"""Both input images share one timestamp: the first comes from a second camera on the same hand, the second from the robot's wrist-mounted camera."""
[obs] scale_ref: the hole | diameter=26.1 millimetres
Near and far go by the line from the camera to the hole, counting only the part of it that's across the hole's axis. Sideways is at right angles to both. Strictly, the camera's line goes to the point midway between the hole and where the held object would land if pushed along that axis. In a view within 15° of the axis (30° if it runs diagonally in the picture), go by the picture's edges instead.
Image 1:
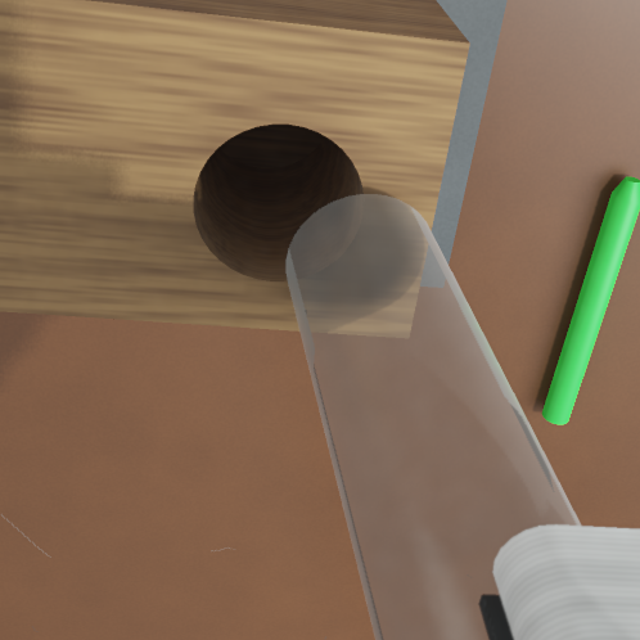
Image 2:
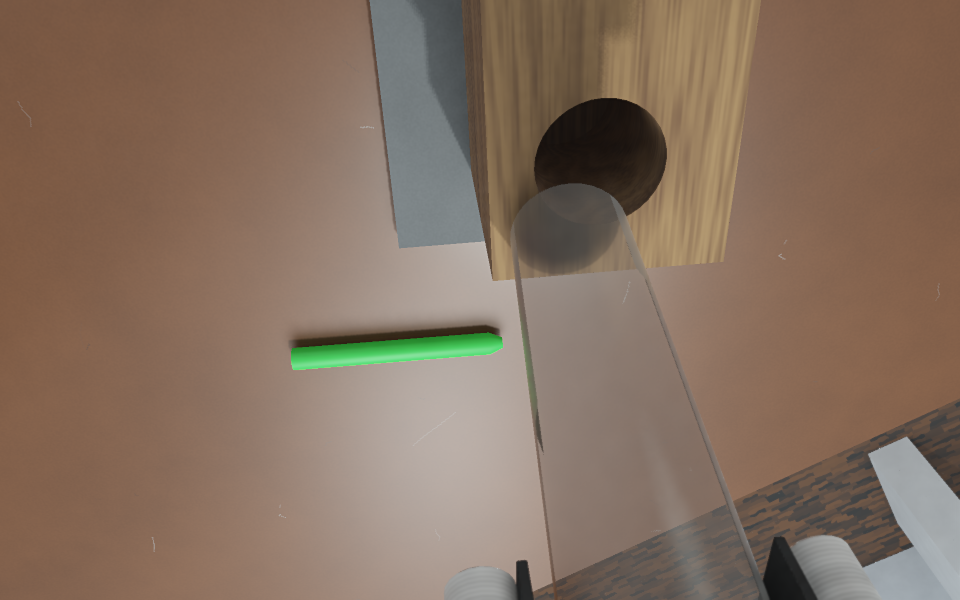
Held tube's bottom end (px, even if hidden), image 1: (359, 258)
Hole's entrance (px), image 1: (279, 206)
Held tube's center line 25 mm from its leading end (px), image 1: (395, 353)
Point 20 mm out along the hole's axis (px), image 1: (286, 267)
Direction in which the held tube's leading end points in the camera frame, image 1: [-0.16, -0.57, 0.80]
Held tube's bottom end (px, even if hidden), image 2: (568, 233)
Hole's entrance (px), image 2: (600, 164)
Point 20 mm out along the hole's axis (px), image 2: (626, 207)
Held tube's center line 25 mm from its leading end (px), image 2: (586, 309)
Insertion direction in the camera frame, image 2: [-0.08, -0.53, 0.85]
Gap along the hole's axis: 2.5 mm
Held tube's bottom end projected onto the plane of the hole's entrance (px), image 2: (566, 228)
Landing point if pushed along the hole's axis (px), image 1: (357, 251)
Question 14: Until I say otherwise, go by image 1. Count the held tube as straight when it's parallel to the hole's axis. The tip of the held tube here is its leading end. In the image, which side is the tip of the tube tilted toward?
Left
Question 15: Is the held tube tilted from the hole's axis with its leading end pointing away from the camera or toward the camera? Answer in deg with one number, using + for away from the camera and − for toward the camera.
-4.4
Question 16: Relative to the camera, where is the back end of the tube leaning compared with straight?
Away from the camera
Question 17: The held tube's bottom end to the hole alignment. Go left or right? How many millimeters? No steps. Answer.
Left, 10.7 mm
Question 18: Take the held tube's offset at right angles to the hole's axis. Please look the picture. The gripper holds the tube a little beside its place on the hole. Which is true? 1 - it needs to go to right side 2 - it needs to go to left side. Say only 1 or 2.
2
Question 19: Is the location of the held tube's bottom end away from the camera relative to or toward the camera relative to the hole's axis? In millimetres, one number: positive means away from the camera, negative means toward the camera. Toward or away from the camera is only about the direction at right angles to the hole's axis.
10.1
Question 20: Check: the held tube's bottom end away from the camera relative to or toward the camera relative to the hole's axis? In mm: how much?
Away, 10.1 mm
